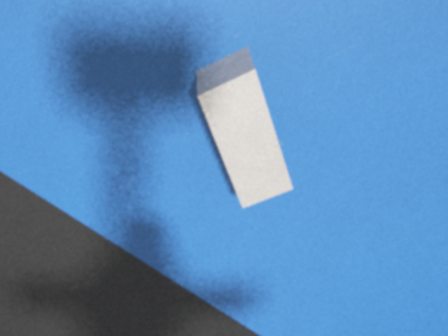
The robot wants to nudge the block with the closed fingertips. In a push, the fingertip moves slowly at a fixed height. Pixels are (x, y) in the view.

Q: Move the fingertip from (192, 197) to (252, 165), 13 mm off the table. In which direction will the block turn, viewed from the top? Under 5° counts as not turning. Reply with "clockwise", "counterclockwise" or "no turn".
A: counterclockwise
